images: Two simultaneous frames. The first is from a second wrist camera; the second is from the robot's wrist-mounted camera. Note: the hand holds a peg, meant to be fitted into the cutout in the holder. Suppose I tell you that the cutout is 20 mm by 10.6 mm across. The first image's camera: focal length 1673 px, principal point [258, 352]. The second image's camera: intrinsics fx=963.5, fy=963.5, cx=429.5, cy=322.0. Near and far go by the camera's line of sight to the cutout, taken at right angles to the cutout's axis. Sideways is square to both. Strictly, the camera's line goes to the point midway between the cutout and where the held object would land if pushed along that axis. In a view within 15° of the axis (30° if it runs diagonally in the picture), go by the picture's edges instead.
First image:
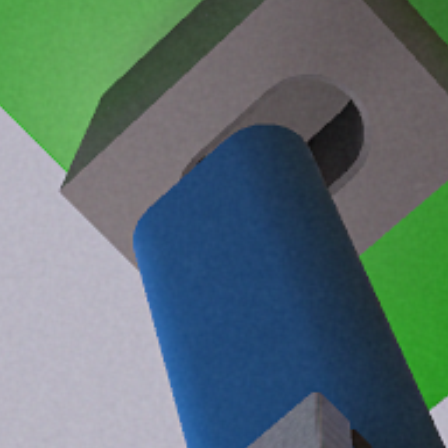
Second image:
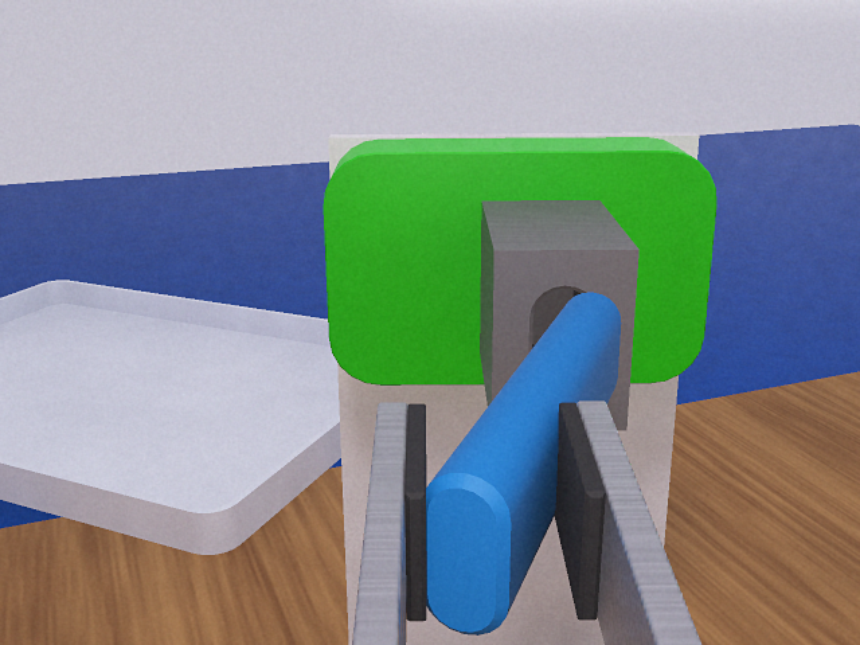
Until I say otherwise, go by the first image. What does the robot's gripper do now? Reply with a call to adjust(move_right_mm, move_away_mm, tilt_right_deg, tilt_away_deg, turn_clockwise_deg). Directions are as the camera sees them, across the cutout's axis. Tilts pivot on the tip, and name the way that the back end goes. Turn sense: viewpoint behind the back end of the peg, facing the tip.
adjust(4.7, -0.4, -14, -14, 0)

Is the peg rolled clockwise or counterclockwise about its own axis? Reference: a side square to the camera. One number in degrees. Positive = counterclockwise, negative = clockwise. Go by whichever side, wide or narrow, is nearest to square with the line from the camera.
25.9

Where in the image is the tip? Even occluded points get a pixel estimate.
[220, 197]

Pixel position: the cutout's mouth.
[273, 167]

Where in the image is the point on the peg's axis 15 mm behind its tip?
[253, 291]

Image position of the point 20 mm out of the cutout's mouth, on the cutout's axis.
[270, 231]

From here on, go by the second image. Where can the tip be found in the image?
[591, 345]

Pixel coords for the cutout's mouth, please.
[562, 343]

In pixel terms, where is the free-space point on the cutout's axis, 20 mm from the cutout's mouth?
[579, 388]

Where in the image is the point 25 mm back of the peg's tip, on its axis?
[557, 401]

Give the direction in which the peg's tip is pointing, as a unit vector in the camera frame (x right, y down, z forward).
[0.34, -0.30, 0.89]

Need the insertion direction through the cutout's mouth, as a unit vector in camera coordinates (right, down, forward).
[0.00, -0.33, 0.94]

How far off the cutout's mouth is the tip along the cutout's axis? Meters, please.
0.0101 m

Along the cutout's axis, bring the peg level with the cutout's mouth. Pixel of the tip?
[582, 325]

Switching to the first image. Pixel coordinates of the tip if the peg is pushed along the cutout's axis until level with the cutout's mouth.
[224, 166]
